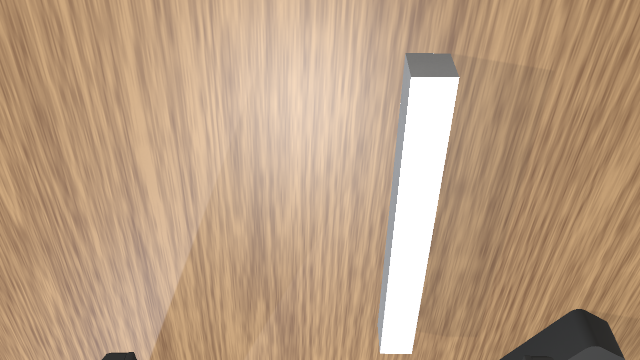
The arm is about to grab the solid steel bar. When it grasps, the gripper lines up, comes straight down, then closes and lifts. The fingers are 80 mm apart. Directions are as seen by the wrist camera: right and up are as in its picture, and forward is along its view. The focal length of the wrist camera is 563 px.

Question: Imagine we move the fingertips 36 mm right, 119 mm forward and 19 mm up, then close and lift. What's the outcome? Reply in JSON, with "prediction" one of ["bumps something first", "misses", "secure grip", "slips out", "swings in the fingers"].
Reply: {"prediction": "secure grip"}
